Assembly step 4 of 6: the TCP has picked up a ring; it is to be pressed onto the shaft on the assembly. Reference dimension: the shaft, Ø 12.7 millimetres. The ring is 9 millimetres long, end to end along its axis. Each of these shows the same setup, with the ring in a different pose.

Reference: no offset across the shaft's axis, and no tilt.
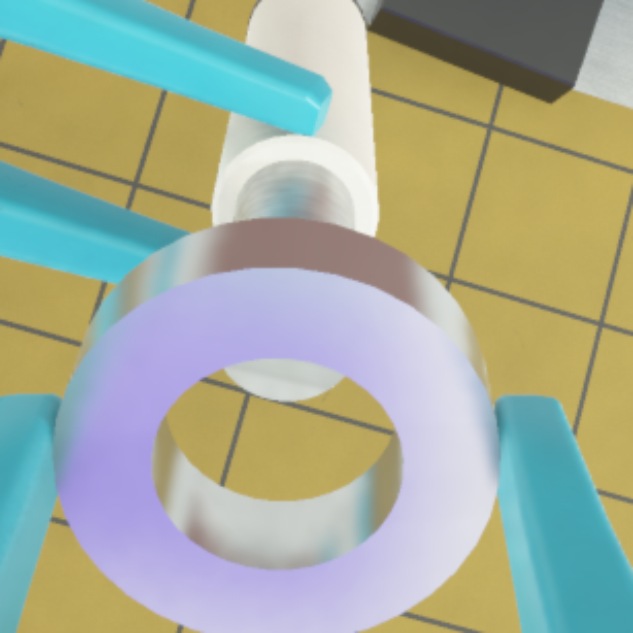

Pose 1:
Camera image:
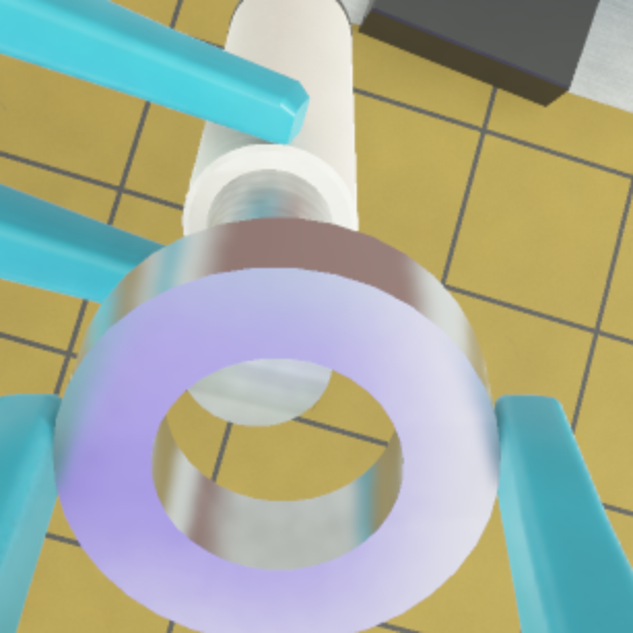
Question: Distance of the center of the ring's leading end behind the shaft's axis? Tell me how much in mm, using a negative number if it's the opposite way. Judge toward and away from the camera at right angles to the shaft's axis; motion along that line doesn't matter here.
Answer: 1.3
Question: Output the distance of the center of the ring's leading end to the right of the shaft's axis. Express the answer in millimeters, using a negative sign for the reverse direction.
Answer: 2.4
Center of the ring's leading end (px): (282, 404)
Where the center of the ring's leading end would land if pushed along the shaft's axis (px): (283, 377)
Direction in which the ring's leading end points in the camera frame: [-0.02, -0.40, 0.91]

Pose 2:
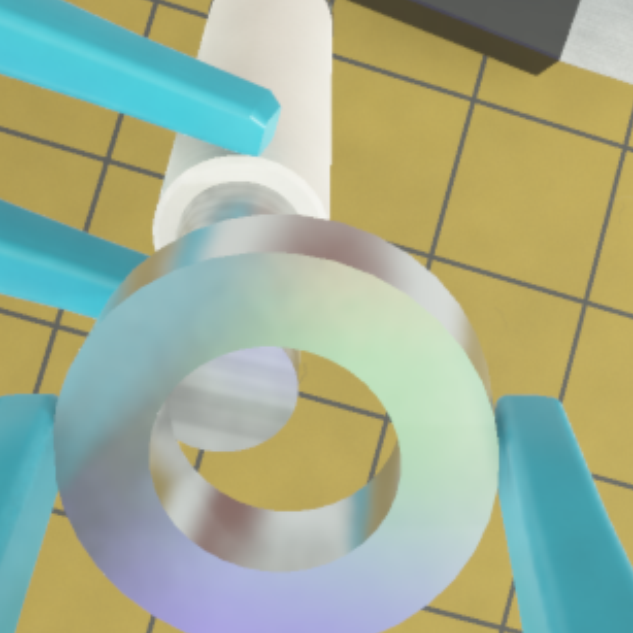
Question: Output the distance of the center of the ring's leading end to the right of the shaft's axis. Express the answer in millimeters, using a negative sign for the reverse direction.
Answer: 5.4
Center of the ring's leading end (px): (285, 408)
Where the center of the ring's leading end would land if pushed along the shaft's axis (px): (286, 390)
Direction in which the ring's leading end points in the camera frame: [0.03, -0.31, 0.95]
